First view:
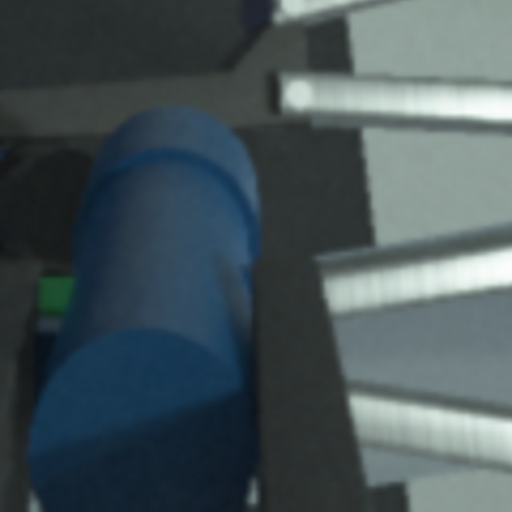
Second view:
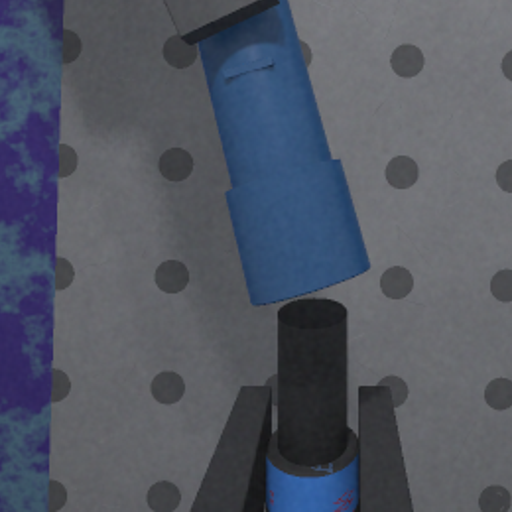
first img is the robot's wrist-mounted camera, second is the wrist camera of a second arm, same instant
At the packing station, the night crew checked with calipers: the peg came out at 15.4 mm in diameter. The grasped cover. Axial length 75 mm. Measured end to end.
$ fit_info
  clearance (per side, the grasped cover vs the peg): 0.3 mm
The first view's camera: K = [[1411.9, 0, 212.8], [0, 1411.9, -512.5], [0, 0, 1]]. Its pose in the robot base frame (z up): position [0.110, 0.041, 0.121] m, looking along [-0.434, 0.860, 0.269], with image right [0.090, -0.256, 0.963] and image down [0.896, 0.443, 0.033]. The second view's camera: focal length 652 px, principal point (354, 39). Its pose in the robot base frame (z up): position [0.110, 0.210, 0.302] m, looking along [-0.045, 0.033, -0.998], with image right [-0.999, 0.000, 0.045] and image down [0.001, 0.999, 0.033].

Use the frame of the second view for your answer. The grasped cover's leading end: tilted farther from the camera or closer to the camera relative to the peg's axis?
Closer

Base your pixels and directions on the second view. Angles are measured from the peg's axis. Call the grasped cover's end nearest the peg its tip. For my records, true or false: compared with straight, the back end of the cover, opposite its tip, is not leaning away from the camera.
False

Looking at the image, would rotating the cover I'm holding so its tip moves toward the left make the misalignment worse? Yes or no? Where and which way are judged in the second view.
No

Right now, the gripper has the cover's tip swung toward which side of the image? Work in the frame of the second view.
Right

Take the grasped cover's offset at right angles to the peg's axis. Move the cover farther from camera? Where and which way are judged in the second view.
Yes
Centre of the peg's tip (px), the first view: (66, 206)
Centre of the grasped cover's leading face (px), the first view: (172, 194)
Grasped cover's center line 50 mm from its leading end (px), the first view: (156, 337)
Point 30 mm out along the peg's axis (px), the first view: (103, 204)
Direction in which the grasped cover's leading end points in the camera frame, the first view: [0.01, 0.18, 0.98]
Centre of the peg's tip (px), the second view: (312, 312)
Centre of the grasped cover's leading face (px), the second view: (312, 285)
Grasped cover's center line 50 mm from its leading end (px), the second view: (250, 49)
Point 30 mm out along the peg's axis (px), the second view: (312, 176)
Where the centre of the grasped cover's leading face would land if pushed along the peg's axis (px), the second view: (312, 343)
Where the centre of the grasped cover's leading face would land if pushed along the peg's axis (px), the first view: (155, 195)
